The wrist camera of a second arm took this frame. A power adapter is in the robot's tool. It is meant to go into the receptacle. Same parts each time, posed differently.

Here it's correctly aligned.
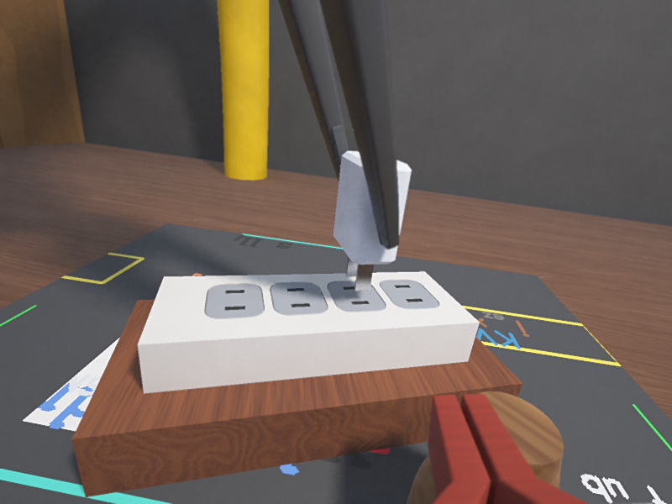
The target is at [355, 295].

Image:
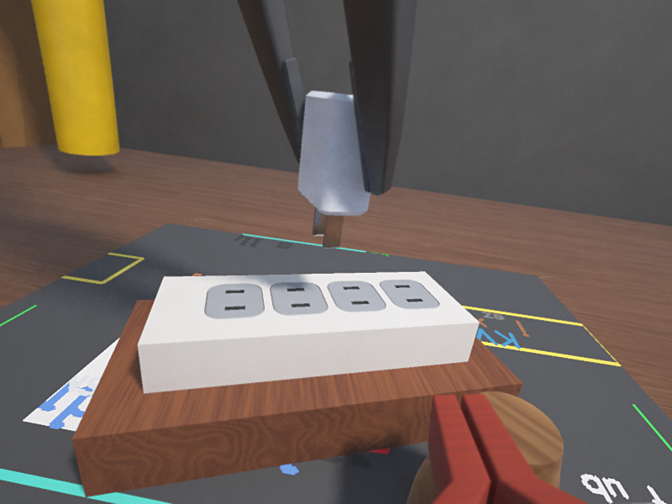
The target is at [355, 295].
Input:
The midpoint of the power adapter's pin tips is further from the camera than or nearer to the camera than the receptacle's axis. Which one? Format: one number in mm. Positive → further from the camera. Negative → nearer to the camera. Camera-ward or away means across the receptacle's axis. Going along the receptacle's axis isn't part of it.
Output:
-7.1

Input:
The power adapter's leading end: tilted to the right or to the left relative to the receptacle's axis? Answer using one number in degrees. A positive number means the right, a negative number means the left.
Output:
-2

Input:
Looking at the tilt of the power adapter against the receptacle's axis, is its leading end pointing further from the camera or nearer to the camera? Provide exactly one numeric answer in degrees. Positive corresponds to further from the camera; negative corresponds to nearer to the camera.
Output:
1
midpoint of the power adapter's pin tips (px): [325, 241]
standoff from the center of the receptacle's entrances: 25.5 mm

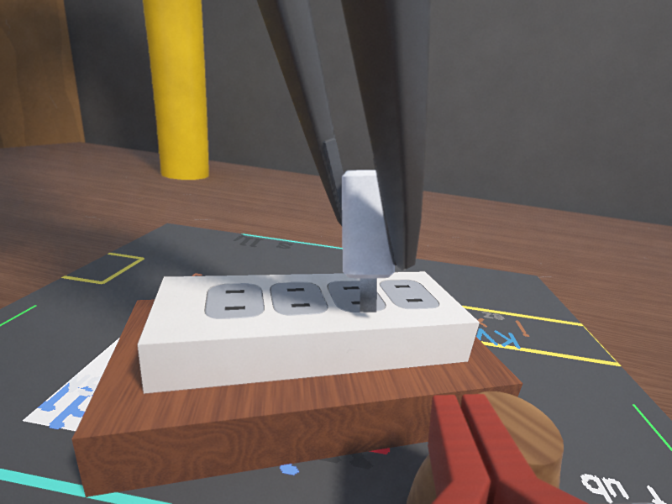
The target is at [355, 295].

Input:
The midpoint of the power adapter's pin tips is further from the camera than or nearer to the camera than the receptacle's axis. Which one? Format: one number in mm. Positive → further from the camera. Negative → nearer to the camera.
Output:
-11.9

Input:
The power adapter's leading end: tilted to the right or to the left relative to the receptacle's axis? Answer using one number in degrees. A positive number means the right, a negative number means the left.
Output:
8

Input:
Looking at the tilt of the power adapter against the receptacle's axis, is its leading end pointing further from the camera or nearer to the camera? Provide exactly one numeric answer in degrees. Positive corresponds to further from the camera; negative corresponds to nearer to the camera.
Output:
-12
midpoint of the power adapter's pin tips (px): [368, 307]
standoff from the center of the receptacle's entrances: 1.9 mm

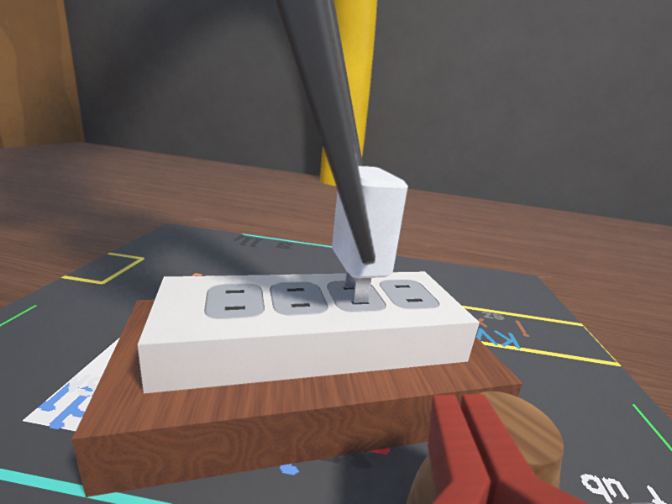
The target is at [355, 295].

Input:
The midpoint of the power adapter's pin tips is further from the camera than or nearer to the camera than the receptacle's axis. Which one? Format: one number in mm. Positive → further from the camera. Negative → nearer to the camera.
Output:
0.0

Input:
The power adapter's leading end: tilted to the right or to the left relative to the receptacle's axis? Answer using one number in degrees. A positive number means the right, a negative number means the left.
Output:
0

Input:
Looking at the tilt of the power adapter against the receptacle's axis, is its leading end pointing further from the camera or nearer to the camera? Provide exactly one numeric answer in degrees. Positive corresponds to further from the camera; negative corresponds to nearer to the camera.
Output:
0
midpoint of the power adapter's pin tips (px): [355, 294]
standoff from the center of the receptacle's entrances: 0.2 mm

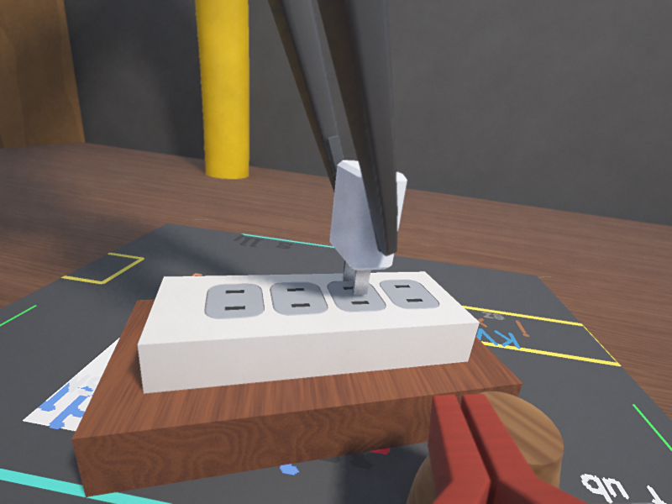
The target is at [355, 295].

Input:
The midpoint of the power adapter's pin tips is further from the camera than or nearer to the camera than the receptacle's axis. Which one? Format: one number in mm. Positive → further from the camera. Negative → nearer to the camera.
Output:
3.8

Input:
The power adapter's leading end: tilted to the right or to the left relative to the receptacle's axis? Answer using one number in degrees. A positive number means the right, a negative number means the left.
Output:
0

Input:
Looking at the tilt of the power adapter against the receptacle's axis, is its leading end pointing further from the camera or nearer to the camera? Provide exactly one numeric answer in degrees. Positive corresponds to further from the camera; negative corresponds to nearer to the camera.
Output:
0
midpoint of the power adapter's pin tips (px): [354, 287]
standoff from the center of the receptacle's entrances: 1.6 mm

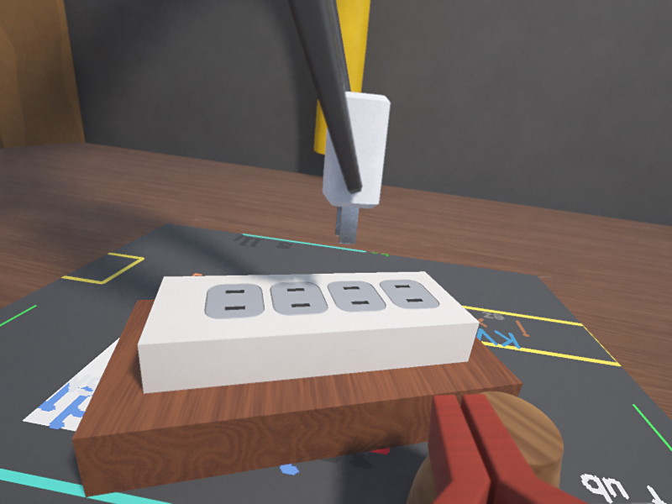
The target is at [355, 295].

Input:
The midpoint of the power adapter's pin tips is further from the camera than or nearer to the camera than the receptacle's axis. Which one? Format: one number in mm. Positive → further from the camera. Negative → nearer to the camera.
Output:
-2.3

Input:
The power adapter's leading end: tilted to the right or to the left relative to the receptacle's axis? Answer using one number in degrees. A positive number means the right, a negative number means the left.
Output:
2

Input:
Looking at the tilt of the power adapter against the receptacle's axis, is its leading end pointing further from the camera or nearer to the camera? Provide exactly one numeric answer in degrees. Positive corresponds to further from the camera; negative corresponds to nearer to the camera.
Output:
-6
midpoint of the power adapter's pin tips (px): [344, 239]
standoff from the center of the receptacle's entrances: 25.2 mm

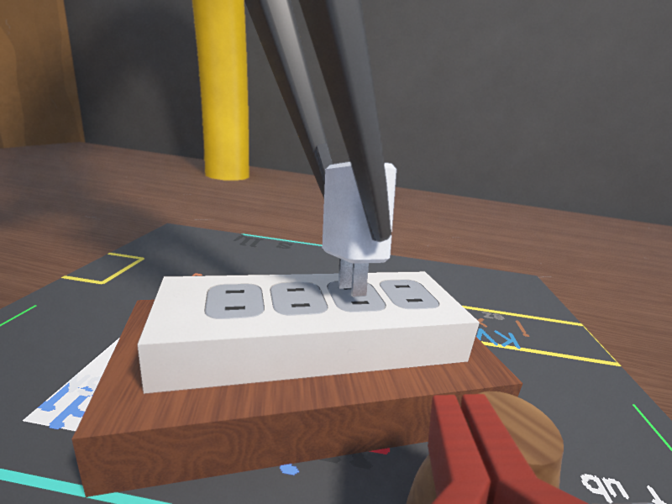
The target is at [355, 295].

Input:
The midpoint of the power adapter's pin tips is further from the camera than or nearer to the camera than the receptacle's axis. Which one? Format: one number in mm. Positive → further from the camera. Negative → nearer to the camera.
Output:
-3.5

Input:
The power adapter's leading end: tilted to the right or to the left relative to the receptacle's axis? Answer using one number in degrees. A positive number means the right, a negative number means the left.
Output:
4

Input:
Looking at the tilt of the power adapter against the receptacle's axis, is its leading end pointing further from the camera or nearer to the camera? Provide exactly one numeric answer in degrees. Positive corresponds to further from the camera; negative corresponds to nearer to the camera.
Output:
-13
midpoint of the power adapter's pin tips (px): [351, 292]
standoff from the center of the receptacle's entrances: 2.9 mm

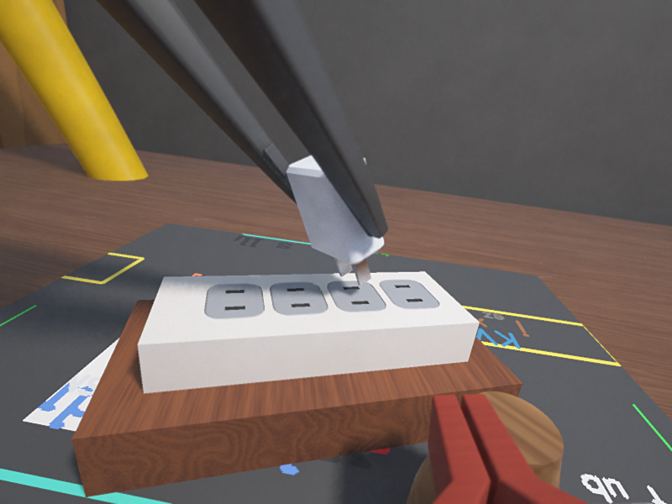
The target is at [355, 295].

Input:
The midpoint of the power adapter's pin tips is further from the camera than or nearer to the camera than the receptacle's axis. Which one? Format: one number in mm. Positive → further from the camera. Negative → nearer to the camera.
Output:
2.9

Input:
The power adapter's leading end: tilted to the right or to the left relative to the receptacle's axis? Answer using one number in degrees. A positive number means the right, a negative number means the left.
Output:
20

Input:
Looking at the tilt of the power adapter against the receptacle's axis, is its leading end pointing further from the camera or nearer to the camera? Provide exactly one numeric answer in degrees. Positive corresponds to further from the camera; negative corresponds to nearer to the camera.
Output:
9
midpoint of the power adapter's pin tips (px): [355, 277]
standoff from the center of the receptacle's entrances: 6.7 mm
